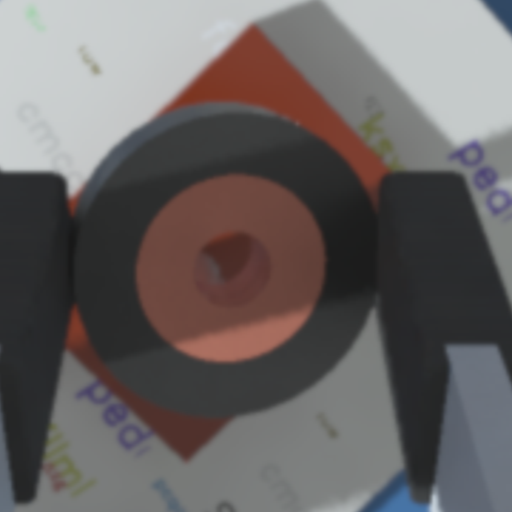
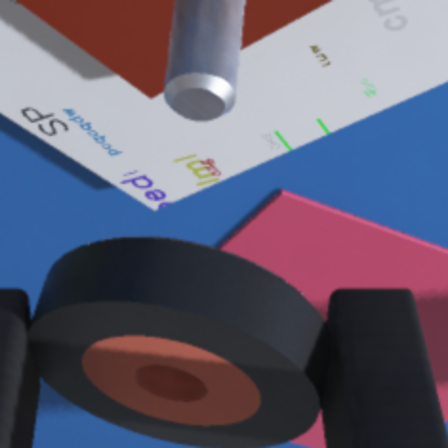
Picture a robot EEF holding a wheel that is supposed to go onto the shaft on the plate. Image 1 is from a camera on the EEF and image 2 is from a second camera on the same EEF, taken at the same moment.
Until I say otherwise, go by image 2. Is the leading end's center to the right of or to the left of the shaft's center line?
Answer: right
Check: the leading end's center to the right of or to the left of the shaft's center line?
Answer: right
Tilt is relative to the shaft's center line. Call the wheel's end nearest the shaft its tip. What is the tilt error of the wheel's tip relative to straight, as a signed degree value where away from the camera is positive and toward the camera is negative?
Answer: +3°
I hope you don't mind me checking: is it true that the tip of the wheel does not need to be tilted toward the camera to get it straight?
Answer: No
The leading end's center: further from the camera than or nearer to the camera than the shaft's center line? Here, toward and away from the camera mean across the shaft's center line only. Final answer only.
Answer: further
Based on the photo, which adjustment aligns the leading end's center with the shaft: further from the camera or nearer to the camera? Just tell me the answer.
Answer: nearer
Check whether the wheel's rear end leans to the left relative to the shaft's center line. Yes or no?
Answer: yes
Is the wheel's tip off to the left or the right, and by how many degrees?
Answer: The right, 8°
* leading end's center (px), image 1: [215, 248]
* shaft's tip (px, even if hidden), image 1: [208, 327]
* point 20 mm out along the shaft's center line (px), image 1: [219, 366]
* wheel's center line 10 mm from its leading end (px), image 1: [232, 269]
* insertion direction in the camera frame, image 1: [-0.10, -0.16, 0.98]
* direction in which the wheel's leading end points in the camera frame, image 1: [-0.23, -0.22, 0.95]
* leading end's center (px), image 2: [187, 319]
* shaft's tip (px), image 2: [198, 105]
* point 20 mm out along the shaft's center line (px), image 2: [184, 237]
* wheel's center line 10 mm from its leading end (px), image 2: [170, 383]
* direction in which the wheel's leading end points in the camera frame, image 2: [0.23, -0.87, 0.43]
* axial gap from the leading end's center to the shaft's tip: 22.7 mm
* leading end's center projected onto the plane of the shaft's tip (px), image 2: [201, 180]
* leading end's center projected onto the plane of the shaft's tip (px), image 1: [203, 218]
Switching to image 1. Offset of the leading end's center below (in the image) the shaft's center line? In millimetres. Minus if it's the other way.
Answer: -17.5
